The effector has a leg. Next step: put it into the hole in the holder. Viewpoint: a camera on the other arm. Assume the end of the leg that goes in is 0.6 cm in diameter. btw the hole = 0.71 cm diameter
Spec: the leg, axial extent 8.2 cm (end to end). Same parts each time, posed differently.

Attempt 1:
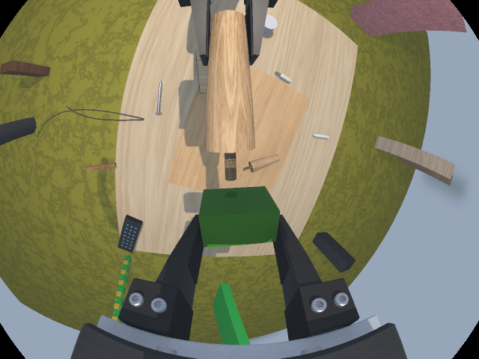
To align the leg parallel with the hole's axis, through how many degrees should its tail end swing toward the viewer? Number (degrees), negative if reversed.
0
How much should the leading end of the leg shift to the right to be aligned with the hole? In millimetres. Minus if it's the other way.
0
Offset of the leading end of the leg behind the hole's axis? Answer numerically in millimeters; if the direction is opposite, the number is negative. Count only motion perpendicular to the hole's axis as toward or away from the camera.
0
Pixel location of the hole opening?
(231, 194)
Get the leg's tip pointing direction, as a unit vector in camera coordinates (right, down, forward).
[0.01, 0.93, 0.37]
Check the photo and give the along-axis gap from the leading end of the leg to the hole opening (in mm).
9

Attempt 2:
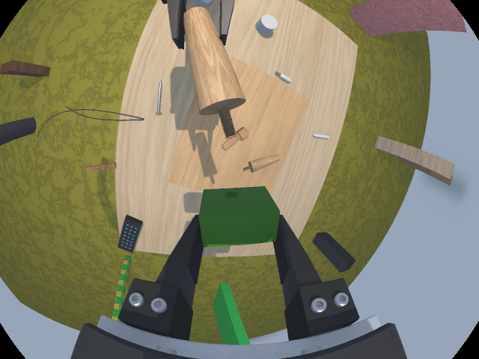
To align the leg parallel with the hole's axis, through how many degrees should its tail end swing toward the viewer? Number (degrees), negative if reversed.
11
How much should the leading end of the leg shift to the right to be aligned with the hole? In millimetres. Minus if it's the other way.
-1
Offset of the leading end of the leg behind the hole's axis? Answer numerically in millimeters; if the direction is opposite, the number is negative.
4
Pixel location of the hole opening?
(231, 194)
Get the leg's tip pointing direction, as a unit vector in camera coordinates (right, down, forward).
[0.27, 0.94, 0.19]
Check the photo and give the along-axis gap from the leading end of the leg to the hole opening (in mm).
29

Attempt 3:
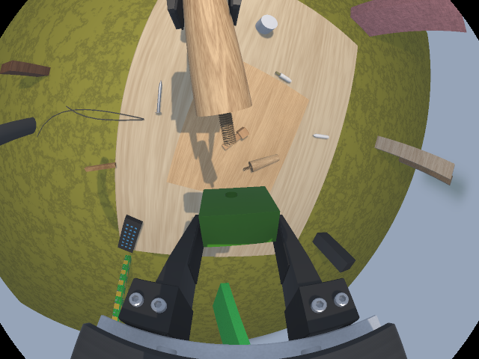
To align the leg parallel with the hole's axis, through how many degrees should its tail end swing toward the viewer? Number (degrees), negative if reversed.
-10
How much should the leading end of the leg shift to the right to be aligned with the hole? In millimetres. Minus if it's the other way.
0
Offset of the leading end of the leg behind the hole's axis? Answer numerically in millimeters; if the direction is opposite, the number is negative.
-4
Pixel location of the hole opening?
(231, 194)
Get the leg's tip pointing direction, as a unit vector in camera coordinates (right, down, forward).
[0.15, 0.83, 0.53]
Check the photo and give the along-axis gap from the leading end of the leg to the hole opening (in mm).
27
